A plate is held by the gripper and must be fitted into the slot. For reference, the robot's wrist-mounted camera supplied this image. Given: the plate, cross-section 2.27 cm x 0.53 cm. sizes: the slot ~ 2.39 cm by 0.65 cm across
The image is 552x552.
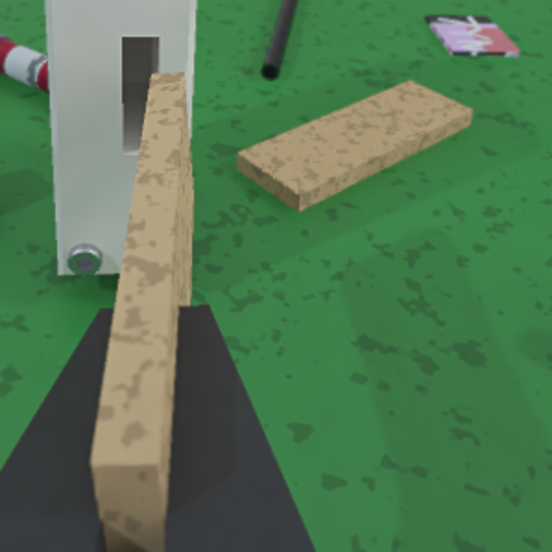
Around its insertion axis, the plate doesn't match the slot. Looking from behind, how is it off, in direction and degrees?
Counter-clockwise by 6°

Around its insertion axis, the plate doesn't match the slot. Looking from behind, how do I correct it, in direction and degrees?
Clockwise by 6°

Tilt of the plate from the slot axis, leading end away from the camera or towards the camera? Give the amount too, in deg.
3° away

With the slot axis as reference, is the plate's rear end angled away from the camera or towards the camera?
towards

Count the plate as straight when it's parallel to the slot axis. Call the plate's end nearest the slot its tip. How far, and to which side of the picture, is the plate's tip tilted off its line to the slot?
6° to the right

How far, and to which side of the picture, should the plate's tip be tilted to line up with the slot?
6° to the left
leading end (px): (173, 134)
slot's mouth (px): (140, 98)
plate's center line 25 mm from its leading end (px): (166, 223)
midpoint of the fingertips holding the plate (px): (157, 326)
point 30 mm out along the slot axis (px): (145, 198)
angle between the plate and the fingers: 0°
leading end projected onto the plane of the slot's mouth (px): (169, 98)
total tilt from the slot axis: 6°
